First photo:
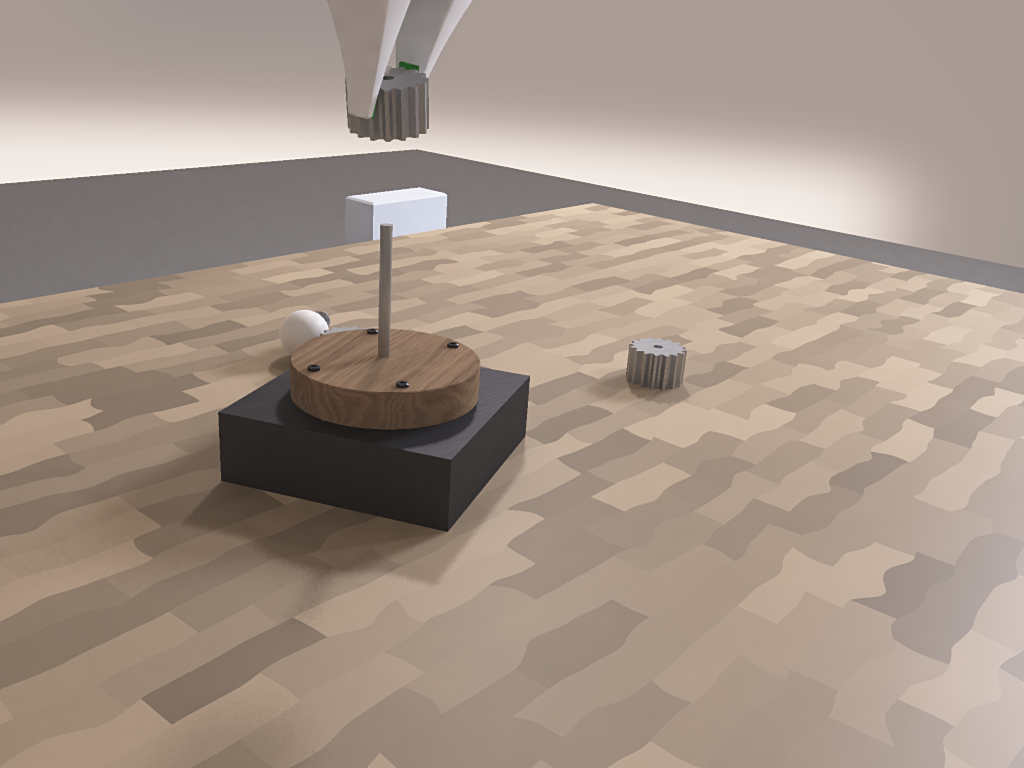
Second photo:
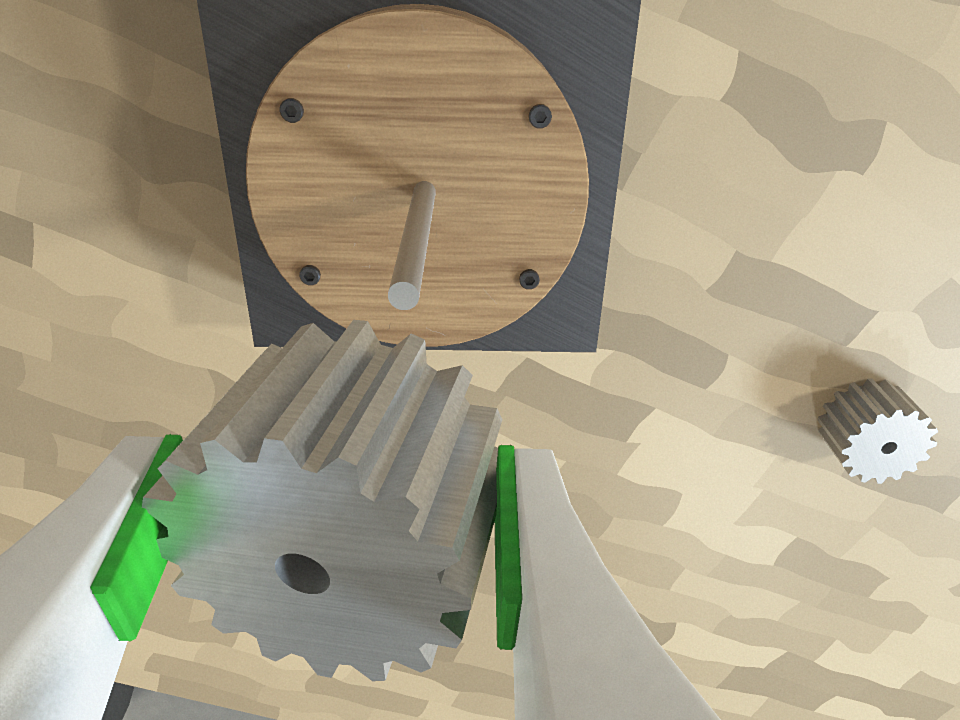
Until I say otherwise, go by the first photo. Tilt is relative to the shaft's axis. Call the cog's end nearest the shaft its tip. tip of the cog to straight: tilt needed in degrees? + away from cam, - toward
-12°

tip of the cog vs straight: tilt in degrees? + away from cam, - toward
+12°

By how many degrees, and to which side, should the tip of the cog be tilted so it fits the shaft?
3° to the left

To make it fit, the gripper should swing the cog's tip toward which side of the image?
Left

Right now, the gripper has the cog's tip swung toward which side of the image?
Right
